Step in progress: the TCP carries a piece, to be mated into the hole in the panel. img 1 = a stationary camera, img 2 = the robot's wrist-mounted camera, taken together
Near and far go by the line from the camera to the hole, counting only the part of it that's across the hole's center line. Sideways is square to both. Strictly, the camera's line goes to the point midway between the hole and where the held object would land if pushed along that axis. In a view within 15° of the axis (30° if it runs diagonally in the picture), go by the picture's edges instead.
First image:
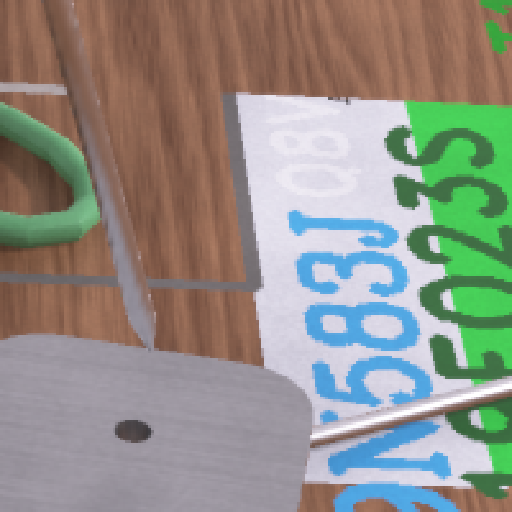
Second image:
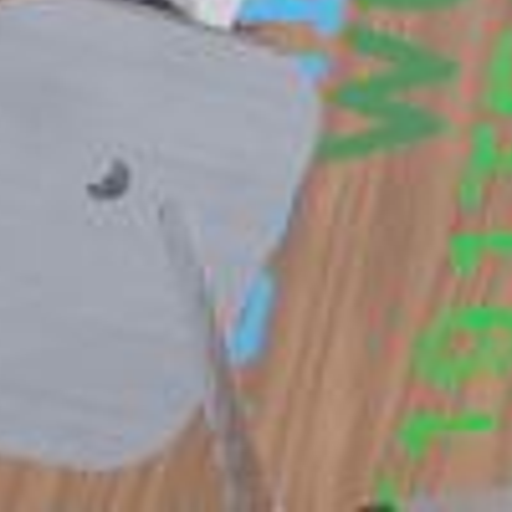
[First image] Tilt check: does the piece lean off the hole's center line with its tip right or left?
right
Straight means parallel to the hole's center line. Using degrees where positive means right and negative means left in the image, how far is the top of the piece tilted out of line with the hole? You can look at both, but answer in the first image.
-16°
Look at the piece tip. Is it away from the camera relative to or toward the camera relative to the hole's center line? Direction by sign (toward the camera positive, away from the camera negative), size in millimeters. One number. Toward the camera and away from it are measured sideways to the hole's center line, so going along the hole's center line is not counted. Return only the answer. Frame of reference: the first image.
-2.3
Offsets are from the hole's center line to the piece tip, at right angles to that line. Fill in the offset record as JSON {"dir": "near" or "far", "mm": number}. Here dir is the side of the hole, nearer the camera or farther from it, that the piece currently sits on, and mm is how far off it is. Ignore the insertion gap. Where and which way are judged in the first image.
{"dir": "far", "mm": 2.3}
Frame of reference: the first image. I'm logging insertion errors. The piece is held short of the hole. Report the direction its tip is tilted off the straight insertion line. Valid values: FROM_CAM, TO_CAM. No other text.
FROM_CAM
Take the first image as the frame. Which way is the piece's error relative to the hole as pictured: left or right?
Right
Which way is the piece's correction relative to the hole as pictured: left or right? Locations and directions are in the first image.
Left
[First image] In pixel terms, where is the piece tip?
[151, 350]
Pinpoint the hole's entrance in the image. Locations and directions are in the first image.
[133, 431]
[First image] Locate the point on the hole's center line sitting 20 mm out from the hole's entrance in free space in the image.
[147, 261]
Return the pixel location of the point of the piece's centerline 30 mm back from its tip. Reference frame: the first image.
[82, 96]
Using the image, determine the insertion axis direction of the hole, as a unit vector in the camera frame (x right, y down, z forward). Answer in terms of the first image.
[-0.09, 0.77, 0.63]
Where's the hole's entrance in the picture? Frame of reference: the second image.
[108, 180]
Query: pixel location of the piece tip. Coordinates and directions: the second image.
[168, 196]
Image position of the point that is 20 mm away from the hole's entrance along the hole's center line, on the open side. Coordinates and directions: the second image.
[208, 281]
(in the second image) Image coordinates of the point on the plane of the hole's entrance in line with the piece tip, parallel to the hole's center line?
[128, 157]
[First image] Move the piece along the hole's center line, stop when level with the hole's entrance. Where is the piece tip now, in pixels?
[144, 418]
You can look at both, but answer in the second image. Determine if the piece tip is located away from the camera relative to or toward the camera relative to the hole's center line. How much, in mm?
toward, 0.3 mm
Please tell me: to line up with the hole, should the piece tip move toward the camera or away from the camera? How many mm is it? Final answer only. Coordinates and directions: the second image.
away, 0.3 mm
